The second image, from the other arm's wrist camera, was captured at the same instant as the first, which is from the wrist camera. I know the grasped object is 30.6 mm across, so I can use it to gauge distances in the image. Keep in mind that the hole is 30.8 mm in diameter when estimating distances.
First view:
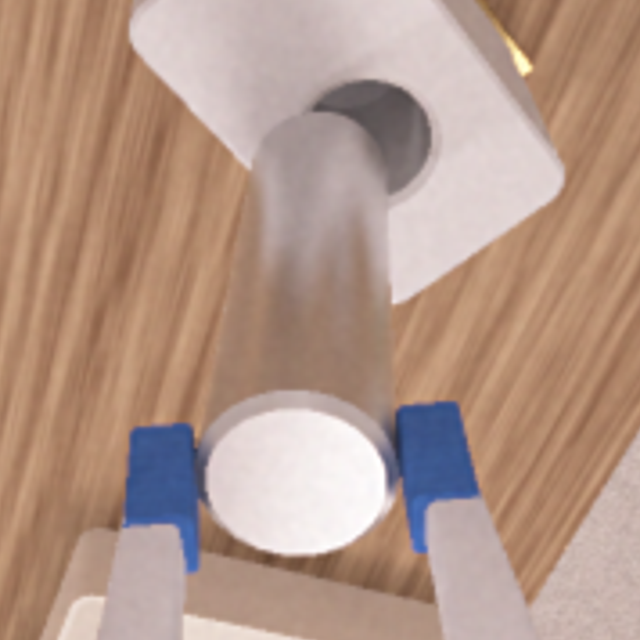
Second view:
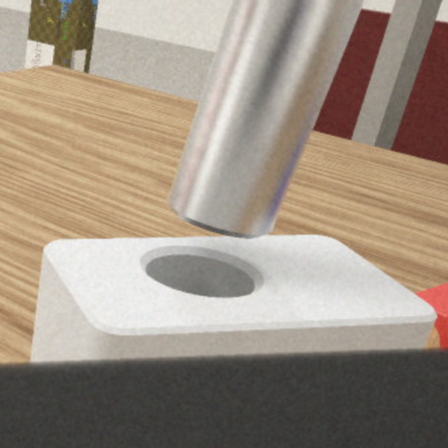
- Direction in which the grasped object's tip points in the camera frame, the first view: [0.03, -0.58, 0.81]
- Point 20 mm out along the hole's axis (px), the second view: [217, 202]
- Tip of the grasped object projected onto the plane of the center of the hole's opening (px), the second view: [208, 255]
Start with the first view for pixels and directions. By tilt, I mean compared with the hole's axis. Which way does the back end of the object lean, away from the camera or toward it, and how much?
Toward the camera, 7 degrees.
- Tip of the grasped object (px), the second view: [216, 220]
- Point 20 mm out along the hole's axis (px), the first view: [375, 190]
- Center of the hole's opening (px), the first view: [367, 147]
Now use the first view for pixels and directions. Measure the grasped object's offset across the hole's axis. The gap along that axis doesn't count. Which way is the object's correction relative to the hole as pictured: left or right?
Right
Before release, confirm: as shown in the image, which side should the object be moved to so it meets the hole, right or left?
Right
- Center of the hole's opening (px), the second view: [201, 270]
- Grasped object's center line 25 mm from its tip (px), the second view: [248, 133]
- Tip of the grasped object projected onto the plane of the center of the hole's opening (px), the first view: [315, 151]
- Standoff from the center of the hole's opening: 11 mm
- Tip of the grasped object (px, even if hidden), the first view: [318, 174]
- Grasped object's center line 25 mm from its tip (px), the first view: [315, 222]
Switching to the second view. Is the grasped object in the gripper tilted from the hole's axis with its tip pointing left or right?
Left
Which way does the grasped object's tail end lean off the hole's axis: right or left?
Right
